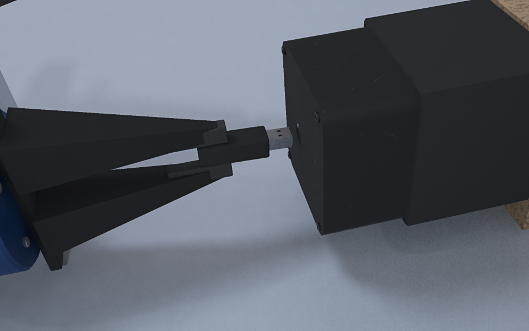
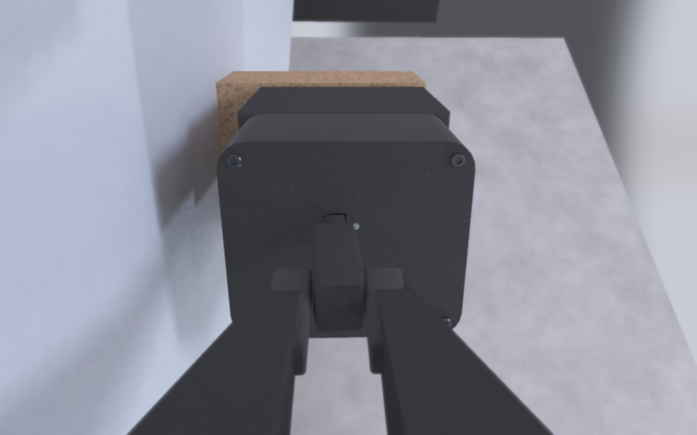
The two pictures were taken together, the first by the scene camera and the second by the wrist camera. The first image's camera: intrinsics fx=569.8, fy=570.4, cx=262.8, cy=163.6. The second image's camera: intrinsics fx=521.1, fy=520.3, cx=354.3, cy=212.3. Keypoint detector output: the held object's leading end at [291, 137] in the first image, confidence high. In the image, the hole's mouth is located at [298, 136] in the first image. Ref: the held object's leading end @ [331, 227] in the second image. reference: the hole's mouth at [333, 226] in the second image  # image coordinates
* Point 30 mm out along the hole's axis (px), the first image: [238, 148]
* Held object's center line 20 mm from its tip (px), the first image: [250, 143]
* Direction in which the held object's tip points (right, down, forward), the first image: [0.98, -0.15, 0.14]
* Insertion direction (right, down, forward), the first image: [0.97, -0.20, 0.12]
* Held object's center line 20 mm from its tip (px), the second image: [334, 256]
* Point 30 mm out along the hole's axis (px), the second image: [333, 273]
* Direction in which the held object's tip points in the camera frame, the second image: [-0.08, -0.35, 0.93]
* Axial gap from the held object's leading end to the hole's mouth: 3.6 mm
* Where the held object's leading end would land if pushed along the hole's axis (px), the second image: [331, 222]
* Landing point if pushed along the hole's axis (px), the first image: [298, 136]
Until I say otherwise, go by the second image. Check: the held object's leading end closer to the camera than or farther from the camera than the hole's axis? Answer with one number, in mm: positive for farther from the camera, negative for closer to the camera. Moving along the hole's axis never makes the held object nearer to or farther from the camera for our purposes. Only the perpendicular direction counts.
-1.2
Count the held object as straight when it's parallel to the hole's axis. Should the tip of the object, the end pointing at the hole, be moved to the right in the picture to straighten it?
Yes
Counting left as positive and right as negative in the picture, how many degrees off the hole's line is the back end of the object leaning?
-3°
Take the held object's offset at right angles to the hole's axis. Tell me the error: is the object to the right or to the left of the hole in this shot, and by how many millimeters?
To the left, 0.6 millimeters
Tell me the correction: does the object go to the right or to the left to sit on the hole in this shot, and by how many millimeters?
To the right, 0.6 millimeters
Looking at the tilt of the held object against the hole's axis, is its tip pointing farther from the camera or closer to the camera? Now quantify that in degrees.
1° farther
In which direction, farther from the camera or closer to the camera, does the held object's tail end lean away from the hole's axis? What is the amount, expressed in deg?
1° closer
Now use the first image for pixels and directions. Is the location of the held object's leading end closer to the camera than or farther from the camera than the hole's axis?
Farther
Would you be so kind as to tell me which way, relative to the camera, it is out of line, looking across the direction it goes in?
Away from the camera
